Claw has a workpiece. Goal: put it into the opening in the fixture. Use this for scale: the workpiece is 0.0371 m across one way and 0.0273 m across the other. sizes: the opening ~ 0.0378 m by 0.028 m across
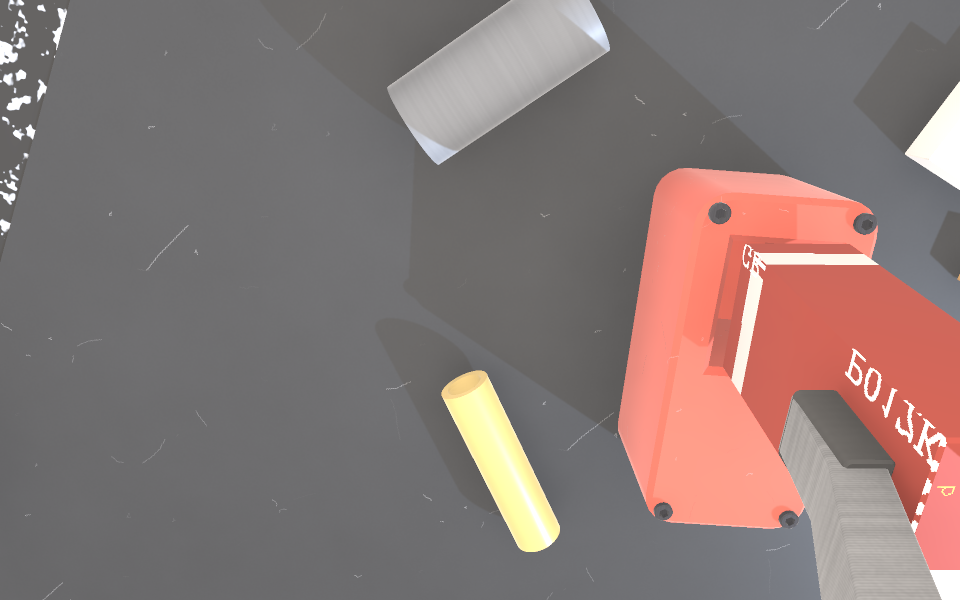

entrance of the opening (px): [772, 310]
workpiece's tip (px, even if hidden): [782, 306]
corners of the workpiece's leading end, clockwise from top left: [746, 244], [845, 245], [816, 364], [724, 363]
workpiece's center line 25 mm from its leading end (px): [824, 351]
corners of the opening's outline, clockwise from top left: [735, 242], [837, 249], [806, 375], [710, 368]
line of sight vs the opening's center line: 30°
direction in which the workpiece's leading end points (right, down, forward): [0.01, -0.42, 0.91]
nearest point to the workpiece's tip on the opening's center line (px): [779, 317]
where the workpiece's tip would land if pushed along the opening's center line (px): [775, 300]

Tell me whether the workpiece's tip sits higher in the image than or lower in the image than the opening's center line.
higher

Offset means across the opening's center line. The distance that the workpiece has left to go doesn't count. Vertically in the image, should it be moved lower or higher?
Lower

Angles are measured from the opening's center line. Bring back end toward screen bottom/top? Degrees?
Toward screen top, 6°

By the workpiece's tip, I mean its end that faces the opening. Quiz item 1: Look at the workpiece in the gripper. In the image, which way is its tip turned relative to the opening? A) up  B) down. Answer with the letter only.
A

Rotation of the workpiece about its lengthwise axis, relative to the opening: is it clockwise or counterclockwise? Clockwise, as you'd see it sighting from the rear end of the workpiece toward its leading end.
counterclockwise
